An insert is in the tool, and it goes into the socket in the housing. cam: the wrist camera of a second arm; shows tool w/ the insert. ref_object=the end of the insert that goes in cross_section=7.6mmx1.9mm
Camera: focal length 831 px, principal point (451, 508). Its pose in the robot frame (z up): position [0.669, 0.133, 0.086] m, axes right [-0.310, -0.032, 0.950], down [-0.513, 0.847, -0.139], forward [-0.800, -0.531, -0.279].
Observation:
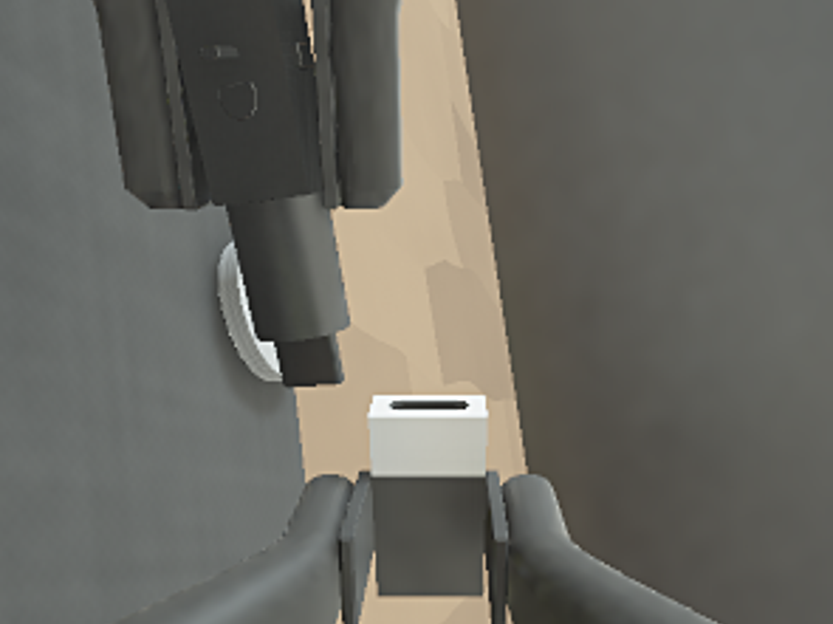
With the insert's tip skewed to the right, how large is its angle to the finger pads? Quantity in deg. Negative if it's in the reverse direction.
7.2
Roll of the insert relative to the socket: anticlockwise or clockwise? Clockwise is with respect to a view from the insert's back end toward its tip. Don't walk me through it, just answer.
clockwise
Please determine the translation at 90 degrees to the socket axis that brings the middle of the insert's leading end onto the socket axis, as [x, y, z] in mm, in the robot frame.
[-3.3, 0.9, 13.0]
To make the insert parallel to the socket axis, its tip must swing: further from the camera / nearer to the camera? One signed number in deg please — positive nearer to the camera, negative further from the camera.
-1.2
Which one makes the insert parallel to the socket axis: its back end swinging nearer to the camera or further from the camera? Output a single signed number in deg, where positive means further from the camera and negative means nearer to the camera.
-1.2
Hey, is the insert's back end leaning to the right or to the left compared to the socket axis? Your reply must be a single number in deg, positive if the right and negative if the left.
-7.1
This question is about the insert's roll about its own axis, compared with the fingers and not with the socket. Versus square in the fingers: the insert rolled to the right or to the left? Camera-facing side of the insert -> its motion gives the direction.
left
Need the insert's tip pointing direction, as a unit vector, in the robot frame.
[-0.84, 0.53, -0.12]
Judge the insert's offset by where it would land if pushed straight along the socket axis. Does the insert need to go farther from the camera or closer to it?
Closer to the camera, by 3.0 mm.
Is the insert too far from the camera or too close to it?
Too far from the camera, by 3.0 mm.
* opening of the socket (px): (428, 405)
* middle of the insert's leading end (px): (314, 383)
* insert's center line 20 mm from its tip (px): (277, 203)
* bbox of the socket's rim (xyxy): [391, 401, 465, 409]
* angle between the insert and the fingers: 7.2 deg
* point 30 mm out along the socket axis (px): (425, 120)
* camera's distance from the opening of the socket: 9.7 cm
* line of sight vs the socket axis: 71.5 deg
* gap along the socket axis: 2.0 mm
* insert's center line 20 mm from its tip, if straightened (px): (300, 202)
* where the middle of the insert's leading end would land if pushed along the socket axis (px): (315, 400)
